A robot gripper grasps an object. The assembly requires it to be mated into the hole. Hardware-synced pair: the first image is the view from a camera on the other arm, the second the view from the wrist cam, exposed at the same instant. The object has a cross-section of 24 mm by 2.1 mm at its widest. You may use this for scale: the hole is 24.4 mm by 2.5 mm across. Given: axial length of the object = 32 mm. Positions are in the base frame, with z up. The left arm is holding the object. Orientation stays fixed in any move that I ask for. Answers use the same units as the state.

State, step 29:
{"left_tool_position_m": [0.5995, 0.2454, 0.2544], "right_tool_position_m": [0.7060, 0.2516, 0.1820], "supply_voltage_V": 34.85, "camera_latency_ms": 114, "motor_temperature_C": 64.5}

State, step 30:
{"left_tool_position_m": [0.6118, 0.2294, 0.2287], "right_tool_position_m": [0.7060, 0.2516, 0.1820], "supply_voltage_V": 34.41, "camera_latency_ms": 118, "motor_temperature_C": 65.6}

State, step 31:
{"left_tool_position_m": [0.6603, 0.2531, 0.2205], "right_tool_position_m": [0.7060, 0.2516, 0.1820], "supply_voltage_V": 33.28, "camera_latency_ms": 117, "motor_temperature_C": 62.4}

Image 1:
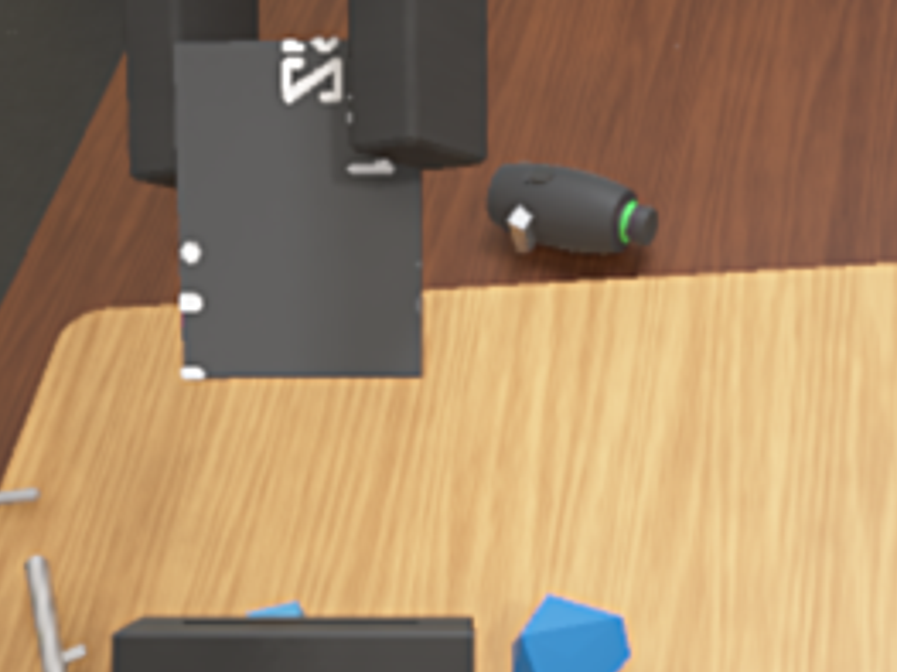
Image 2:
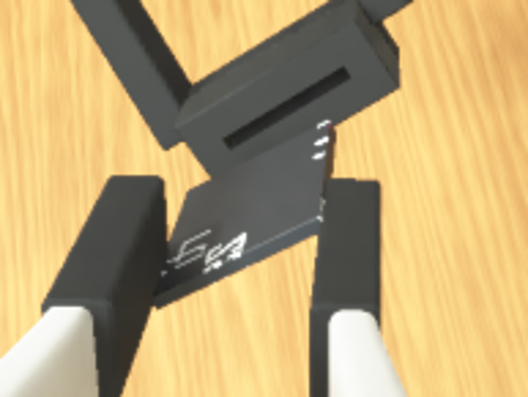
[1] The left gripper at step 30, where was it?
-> [0.6118, 0.2294, 0.2287]
